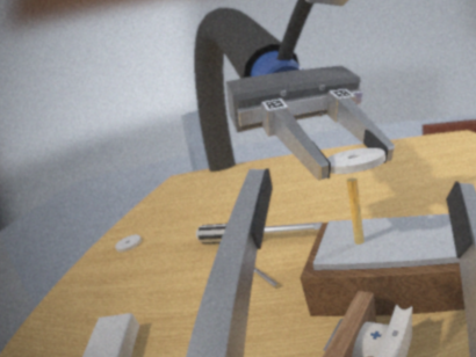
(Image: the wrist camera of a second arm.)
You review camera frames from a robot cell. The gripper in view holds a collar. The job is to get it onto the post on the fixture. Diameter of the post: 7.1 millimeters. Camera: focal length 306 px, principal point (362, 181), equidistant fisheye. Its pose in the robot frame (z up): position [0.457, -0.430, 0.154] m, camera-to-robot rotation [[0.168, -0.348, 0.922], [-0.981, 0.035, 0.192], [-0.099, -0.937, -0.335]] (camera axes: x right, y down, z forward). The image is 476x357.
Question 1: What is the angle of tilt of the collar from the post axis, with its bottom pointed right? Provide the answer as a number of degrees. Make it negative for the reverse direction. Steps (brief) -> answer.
Bottom at (354, 163)
10 mm back along its center line: (352, 148)
If it were straight, that would be at (353, 148)
The difference has a component of 0.9 px left
At about 1.61 px/mm, that's 0.9 / 1.61 = 0.6 mm
Its top leans asin(0.6 / 10) = 3° that way, so its bottom points right
Answer: 3
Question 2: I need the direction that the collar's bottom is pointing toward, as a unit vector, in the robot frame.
[0.00, -0.06, -1.00]
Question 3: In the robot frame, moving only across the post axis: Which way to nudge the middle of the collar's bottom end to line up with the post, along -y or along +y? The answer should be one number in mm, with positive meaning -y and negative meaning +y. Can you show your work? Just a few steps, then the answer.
Move right ≈ -2.9 mm, along [0.23, -0.97, 0.00]
Move farther from the camera ≈ 4.1 mm, along [0.97, 0.23, 0.00]
y: -2.9 × -0.97 + 4.1 × 0.23 = 3.8 mm
Answer: -3.8
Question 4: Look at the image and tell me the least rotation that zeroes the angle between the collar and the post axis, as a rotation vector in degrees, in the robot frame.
[3, 0, 0]
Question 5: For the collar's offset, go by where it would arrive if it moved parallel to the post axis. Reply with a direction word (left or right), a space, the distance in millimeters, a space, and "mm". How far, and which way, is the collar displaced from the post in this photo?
right 2.9 mm
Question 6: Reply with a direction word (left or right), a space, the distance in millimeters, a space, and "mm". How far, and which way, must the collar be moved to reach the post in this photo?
left 2.9 mm
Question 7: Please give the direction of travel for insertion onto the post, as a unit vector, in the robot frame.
[0.00, 0.00, -1.00]
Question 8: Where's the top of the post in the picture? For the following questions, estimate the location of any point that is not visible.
(352, 179)
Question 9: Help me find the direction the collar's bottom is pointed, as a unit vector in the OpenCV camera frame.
[0.16, 0.93, 0.33]
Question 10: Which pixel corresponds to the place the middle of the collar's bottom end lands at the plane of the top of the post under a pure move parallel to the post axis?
(356, 181)
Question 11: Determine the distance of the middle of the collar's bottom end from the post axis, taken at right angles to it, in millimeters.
5.0 mm
